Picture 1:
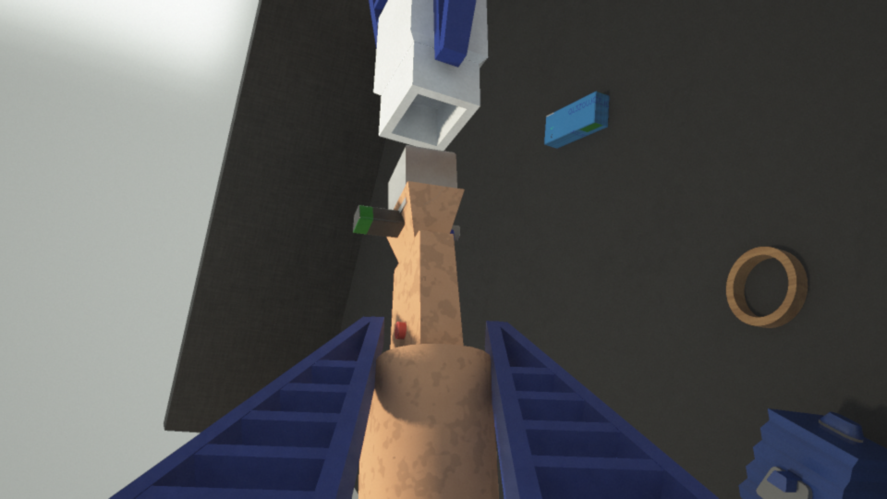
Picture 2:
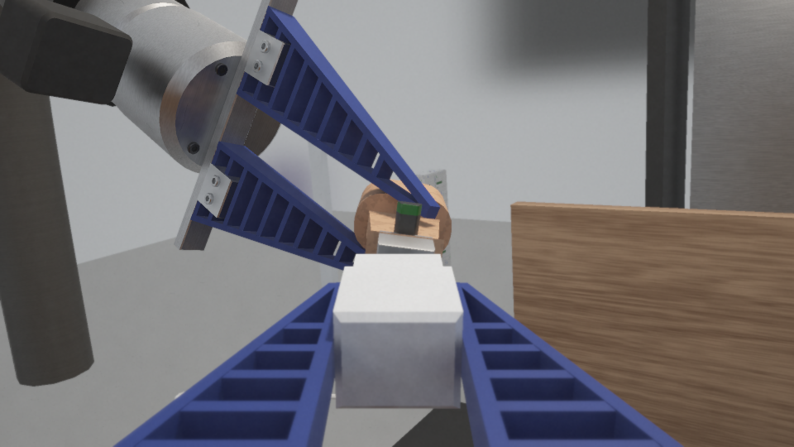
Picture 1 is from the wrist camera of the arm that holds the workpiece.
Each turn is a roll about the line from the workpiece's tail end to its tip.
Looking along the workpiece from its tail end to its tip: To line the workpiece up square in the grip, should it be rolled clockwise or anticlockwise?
anticlockwise

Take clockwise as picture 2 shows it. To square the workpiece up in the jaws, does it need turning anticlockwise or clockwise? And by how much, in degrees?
17 degrees clockwise

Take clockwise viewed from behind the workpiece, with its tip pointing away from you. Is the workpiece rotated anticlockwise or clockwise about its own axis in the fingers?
clockwise

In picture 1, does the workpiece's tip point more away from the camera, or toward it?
away
